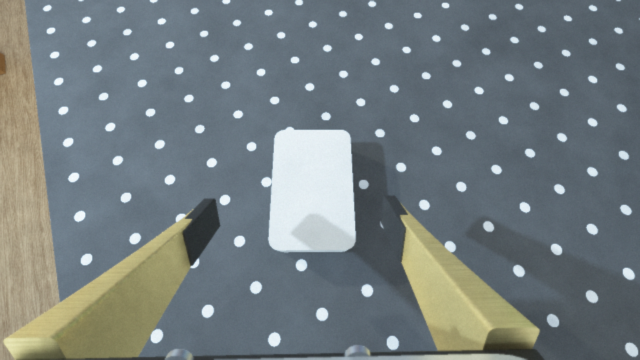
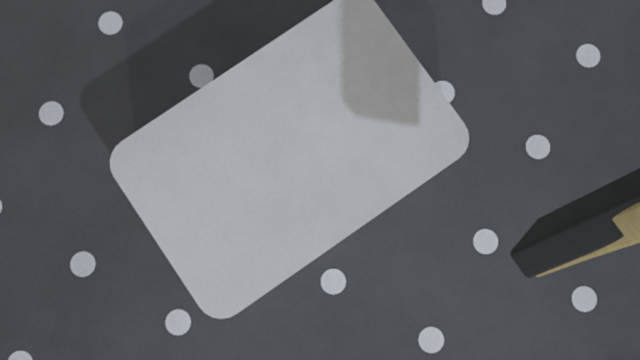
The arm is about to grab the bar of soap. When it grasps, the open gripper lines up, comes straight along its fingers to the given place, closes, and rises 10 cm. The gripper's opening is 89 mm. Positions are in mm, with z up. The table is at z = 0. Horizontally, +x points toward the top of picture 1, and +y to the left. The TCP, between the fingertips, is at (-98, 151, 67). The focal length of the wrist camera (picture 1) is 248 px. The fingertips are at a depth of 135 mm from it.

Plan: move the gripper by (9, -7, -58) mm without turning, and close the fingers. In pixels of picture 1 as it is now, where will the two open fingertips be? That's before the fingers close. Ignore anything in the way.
(258, 216) and (372, 214)

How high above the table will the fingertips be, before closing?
9 mm

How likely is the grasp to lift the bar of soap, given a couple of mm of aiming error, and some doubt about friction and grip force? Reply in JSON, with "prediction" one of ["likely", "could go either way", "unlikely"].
{"prediction": "likely"}
